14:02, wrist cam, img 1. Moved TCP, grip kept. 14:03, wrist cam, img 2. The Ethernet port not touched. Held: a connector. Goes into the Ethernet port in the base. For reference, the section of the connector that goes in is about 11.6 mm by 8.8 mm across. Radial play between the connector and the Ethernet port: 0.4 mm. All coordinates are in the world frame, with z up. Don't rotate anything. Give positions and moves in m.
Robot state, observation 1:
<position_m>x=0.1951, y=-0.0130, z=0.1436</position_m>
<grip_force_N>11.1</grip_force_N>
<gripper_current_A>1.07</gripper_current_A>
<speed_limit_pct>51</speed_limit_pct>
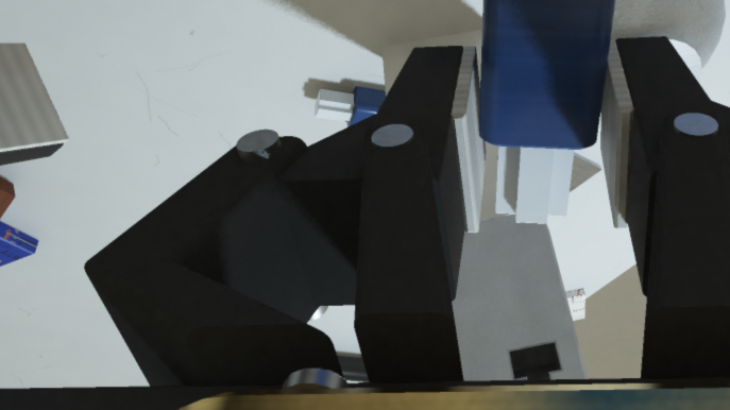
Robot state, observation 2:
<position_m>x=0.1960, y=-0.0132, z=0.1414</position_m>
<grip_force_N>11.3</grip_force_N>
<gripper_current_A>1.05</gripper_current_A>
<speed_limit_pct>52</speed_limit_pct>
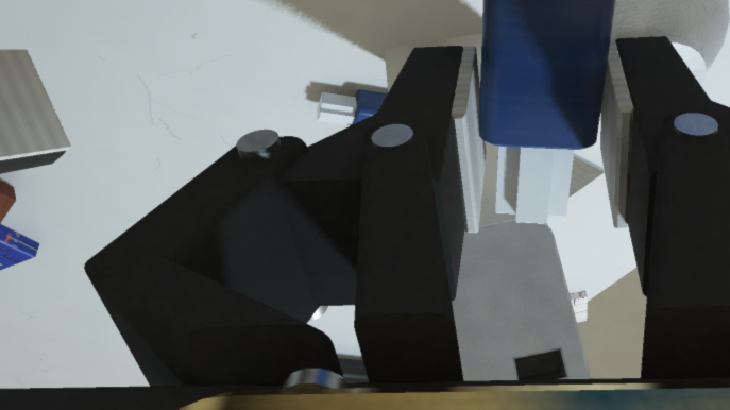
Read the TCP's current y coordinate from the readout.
-0.0132 m
